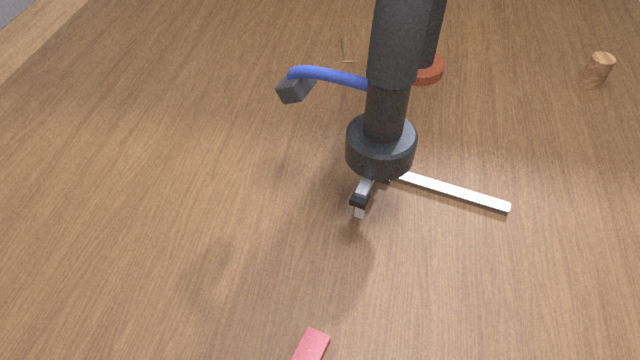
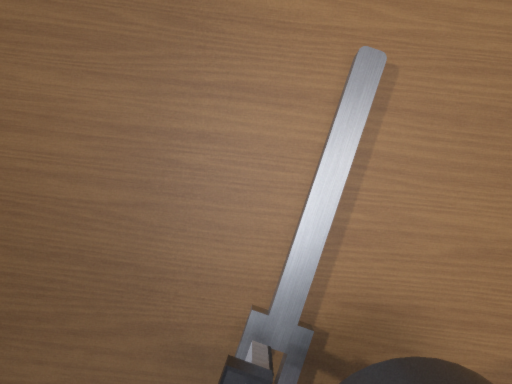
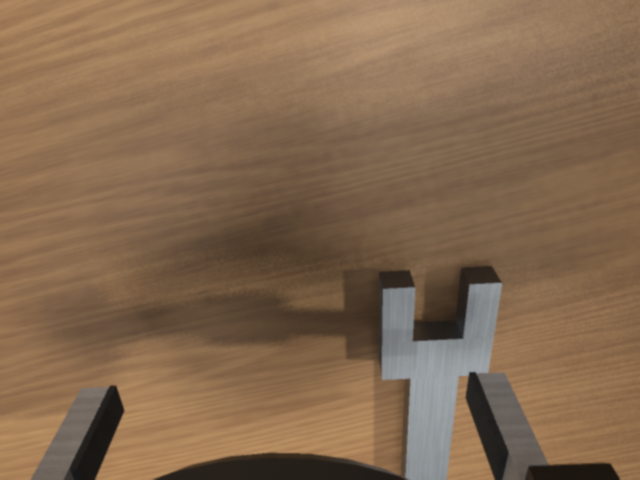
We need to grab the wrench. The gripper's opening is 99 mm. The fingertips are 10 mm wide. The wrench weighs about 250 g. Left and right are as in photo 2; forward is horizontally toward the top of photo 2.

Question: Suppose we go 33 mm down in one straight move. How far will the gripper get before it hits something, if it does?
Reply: About 17 mm
